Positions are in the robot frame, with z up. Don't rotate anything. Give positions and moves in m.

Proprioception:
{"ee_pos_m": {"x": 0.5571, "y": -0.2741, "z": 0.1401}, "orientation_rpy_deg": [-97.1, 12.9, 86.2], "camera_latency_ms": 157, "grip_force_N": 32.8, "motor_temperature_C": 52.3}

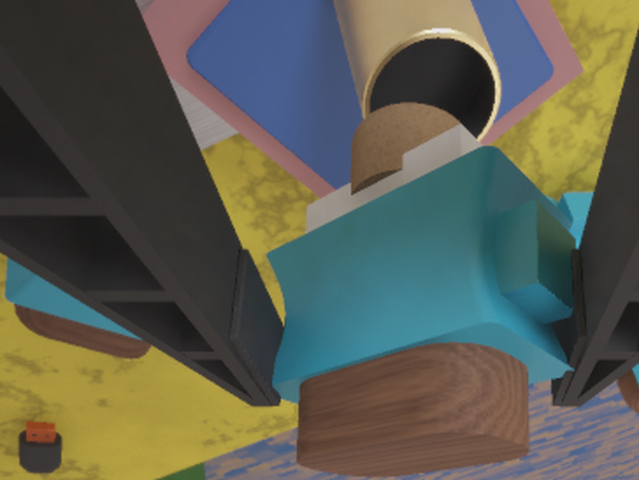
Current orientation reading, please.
[-97.1, 12.9, 86.2]
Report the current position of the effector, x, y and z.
{"x": 0.5571, "y": -0.2741, "z": 0.1401}
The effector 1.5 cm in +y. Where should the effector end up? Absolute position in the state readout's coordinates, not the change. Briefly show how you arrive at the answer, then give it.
Now at {"x": 0.5571, "y": -0.2741, "z": 0.1401}
Move by {"x": 0.0000, "y": 0.0150, "z": 0.0000}
x: 0.5571 + 0.0000 = 0.5571
y: -0.2741 + 0.0150 = -0.2591
z: 0.1401 + 0.0000 = 0.1401
Answer: {"x": 0.5571, "y": -0.2591, "z": 0.1401}
